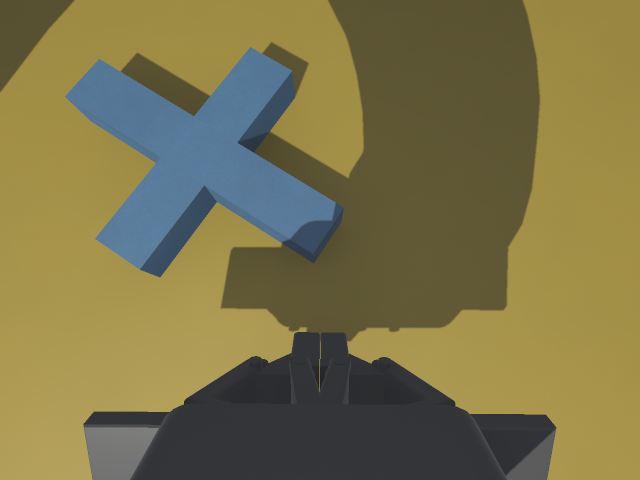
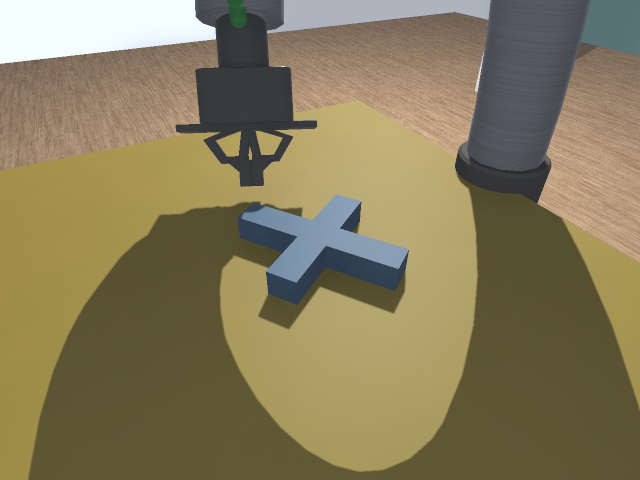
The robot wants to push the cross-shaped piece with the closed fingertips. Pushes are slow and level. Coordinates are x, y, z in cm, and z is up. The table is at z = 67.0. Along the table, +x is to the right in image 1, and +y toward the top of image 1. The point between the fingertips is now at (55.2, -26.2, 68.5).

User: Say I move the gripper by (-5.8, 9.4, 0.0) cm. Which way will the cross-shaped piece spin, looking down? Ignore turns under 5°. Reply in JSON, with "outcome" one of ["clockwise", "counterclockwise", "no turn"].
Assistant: {"outcome": "no turn"}

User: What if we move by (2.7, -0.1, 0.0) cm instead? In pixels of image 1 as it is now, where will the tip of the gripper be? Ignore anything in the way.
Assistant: (386, 351)

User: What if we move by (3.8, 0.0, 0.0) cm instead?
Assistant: (416, 350)
